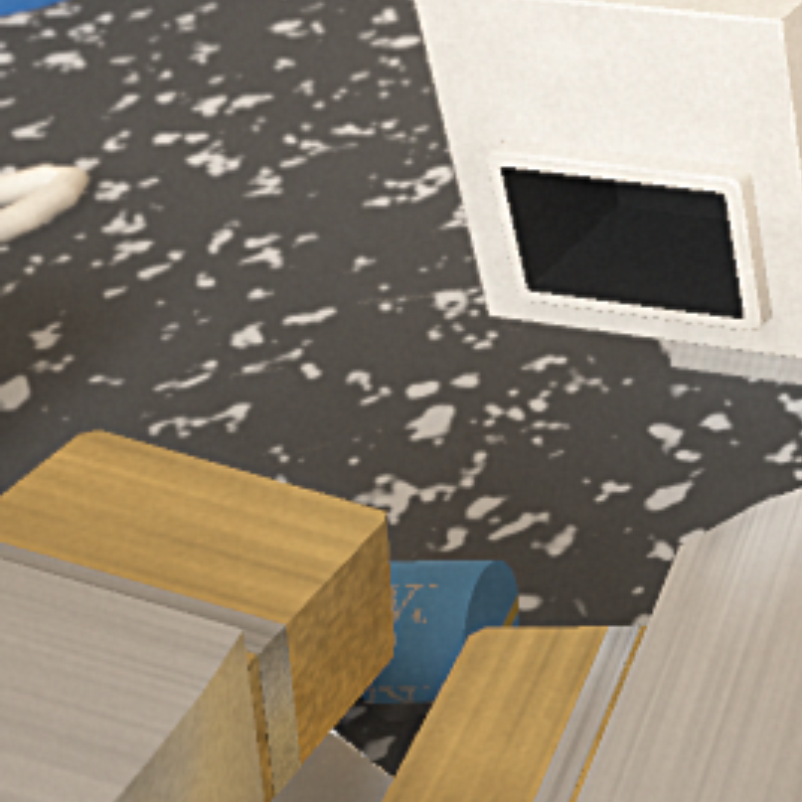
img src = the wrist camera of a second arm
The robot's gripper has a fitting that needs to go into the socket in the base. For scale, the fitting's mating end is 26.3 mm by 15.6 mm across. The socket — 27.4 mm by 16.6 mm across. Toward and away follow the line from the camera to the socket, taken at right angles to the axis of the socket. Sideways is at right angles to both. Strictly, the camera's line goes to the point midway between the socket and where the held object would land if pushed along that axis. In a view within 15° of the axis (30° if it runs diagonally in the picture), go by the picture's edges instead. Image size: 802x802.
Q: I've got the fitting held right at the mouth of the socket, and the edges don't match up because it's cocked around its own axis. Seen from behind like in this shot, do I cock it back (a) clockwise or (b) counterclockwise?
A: b

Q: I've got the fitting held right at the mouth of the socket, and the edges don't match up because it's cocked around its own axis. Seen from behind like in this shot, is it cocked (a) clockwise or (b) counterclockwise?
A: a

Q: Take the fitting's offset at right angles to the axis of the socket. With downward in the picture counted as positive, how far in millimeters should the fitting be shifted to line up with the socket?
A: +3.7 mm
